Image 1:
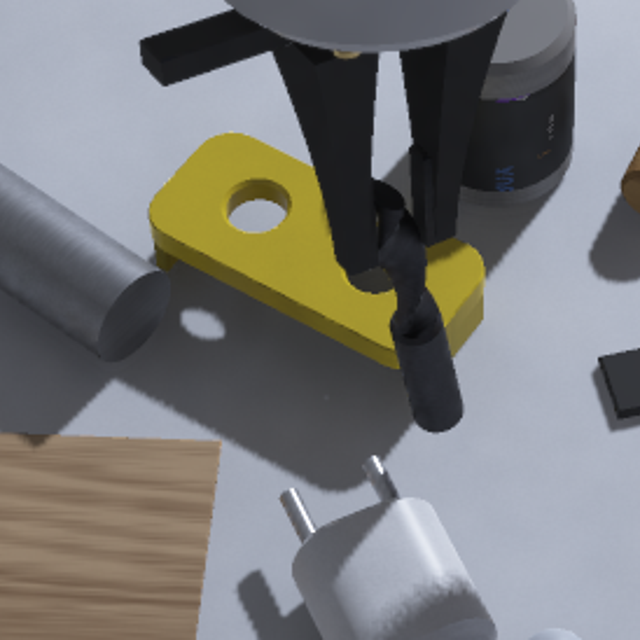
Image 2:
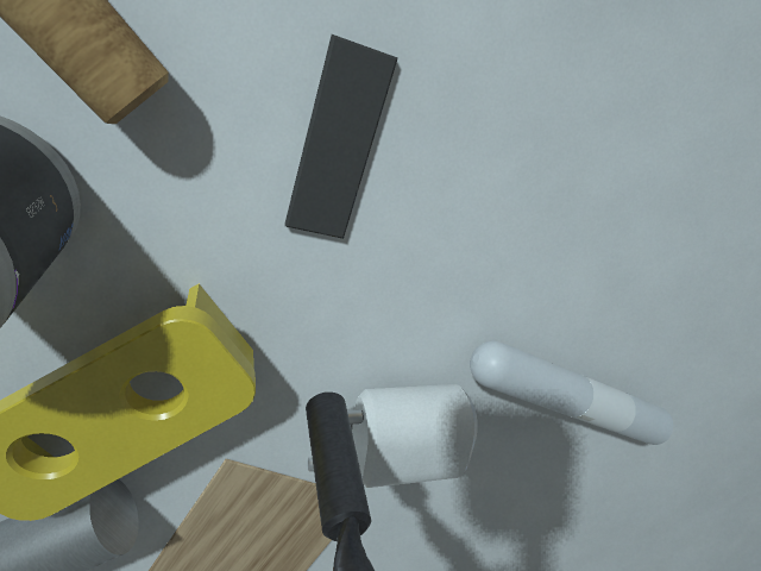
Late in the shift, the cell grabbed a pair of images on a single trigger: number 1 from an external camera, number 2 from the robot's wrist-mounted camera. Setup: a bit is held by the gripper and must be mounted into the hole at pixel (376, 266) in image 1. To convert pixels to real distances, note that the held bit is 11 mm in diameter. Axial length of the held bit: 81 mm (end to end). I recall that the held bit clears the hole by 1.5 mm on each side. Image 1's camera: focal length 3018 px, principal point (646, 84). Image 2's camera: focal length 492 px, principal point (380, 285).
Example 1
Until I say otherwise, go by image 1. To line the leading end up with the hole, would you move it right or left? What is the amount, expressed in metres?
0.0123 m left
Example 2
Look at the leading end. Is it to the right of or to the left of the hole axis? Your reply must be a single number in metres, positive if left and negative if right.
-0.0123
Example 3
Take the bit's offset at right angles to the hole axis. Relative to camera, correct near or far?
Far
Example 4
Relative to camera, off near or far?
Near
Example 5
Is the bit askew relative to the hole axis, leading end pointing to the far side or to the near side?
Far side
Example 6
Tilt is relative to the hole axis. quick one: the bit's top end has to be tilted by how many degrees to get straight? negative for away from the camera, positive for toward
-3°
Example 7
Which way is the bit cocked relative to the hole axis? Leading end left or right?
Right
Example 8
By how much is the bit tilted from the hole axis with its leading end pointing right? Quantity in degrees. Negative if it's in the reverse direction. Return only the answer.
7
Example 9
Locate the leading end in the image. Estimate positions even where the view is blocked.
(439, 413)
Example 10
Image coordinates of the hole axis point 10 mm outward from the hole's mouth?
(374, 238)
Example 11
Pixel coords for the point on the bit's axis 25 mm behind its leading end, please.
(423, 350)
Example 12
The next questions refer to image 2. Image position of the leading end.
(325, 403)
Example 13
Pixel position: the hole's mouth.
(154, 396)
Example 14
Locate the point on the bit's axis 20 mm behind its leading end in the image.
(336, 465)
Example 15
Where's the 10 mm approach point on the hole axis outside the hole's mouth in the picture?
(147, 424)
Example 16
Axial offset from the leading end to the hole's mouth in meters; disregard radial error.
0.0019 m
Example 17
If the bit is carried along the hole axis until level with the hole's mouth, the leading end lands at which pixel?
(324, 398)
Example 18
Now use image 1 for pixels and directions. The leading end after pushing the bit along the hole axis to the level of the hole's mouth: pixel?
(439, 418)
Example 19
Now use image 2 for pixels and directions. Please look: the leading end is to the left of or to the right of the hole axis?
Right
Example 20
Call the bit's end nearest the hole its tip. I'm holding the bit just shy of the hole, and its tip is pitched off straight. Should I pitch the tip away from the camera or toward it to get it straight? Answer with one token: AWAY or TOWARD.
AWAY
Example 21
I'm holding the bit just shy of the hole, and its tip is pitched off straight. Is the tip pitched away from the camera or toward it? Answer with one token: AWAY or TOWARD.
TOWARD
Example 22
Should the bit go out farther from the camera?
No
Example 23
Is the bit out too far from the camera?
Yes
